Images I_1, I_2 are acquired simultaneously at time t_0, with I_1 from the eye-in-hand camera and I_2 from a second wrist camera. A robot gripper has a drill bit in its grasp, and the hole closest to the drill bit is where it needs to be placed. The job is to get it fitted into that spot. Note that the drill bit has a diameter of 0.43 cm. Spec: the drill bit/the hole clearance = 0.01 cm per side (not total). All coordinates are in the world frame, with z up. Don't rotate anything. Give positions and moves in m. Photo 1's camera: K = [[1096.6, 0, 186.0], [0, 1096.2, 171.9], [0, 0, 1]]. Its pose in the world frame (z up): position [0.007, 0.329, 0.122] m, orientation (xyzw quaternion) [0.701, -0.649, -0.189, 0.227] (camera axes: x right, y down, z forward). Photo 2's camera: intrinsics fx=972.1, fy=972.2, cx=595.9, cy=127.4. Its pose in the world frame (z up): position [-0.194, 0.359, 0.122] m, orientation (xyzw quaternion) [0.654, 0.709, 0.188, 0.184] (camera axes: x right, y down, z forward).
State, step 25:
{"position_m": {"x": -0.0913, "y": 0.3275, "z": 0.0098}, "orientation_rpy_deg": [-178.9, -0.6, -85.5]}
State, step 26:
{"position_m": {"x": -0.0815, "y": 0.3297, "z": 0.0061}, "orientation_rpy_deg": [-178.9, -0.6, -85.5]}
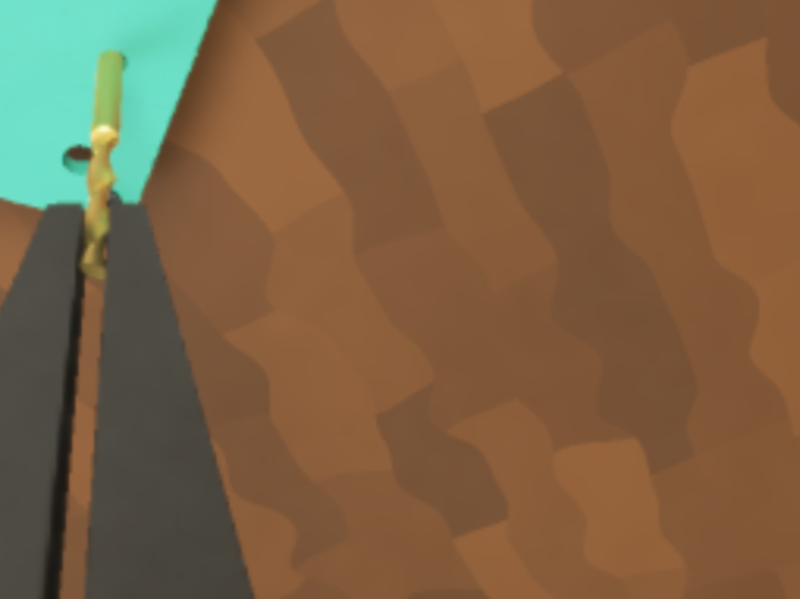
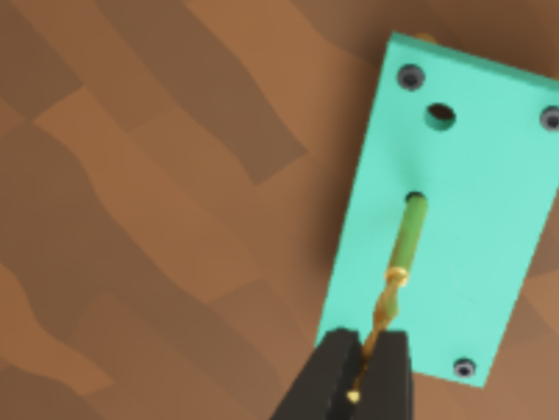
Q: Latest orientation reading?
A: [-178.9, -0.6, -85.5]
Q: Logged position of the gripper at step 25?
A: {"x": -0.0913, "y": 0.3275, "z": 0.0098}
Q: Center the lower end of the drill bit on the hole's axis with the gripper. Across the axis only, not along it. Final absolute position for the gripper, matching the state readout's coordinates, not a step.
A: {"x": -0.0821, "y": 0.3292, "z": 0.0061}
